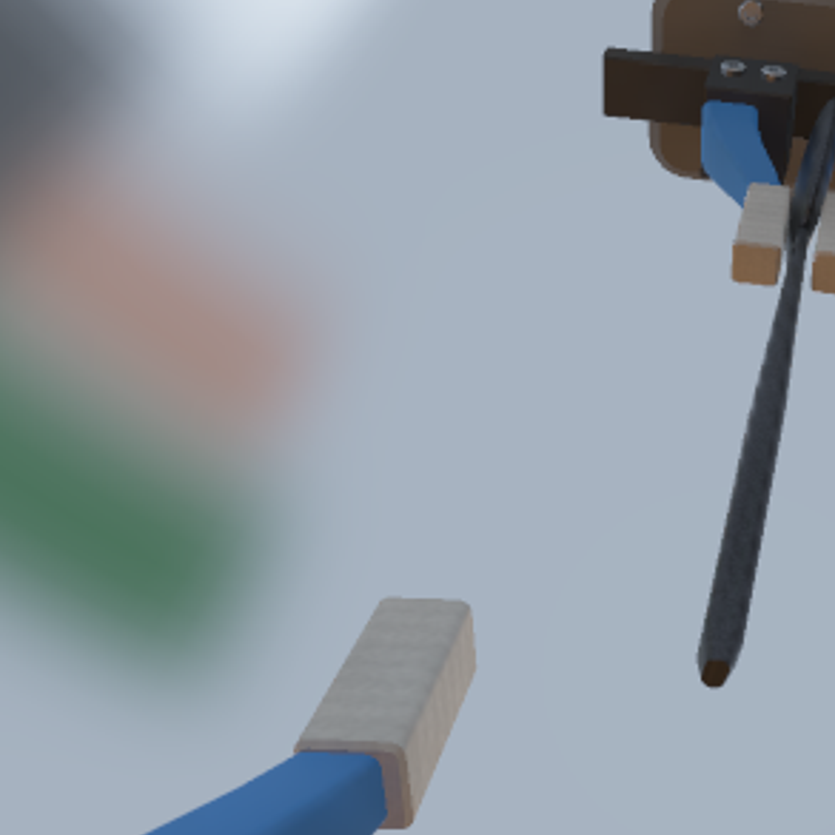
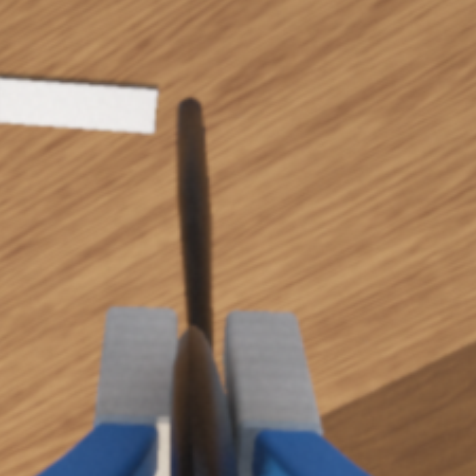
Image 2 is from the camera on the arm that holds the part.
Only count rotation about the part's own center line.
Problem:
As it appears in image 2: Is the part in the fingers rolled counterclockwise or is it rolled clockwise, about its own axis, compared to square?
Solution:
Counterclockwise
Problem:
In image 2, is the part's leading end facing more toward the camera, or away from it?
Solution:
Away
